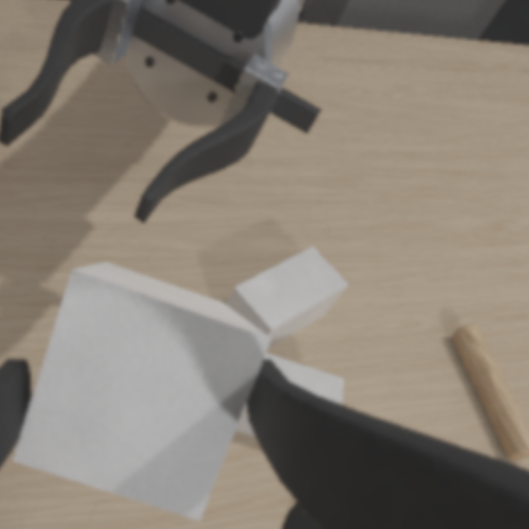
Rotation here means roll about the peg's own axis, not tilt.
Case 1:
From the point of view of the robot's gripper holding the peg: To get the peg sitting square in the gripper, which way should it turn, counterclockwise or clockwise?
counterclockwise
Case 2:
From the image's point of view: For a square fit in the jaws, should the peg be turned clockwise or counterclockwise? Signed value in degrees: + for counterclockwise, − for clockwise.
19
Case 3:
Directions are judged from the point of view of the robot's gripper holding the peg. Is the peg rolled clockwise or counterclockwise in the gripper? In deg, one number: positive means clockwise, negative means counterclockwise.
19
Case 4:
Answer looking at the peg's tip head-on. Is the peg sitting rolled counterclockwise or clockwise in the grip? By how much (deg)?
19° counterclockwise
